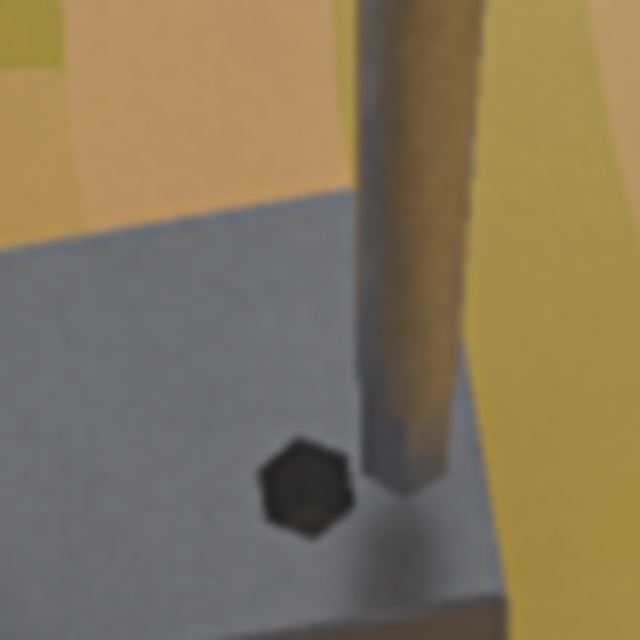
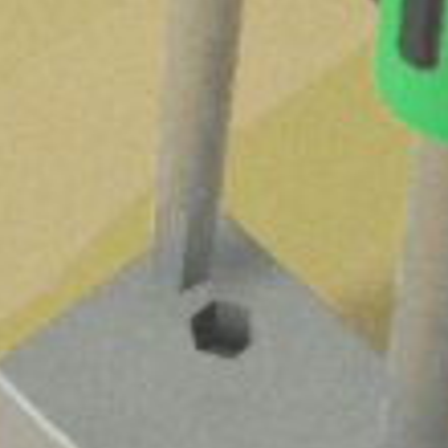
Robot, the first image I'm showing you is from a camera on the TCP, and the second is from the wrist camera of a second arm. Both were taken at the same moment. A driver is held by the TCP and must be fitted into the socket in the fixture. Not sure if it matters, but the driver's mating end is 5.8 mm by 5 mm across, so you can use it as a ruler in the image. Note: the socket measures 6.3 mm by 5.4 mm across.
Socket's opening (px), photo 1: (306, 488)
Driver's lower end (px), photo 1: (403, 450)
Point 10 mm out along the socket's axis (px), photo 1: (295, 386)
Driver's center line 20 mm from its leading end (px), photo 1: (410, 265)
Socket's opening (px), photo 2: (223, 328)
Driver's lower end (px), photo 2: (178, 269)
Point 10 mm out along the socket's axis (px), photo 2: (226, 258)
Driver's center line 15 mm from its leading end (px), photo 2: (191, 144)
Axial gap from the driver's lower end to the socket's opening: 2.3 mm
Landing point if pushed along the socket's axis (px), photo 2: (177, 284)
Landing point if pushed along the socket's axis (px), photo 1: (404, 472)

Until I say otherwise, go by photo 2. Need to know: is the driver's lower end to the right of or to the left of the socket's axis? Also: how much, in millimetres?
Left, 4.0 mm

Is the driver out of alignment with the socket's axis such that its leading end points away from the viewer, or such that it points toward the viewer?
Toward

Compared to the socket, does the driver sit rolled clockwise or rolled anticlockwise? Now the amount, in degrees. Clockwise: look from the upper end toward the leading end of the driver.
Clockwise, 9.6°

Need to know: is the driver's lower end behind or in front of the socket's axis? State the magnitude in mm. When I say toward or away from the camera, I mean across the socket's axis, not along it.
Behind, 4.3 mm

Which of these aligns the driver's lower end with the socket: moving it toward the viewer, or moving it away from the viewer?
Toward

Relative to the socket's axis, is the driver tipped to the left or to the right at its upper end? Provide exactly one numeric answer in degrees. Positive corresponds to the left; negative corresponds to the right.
-3.2
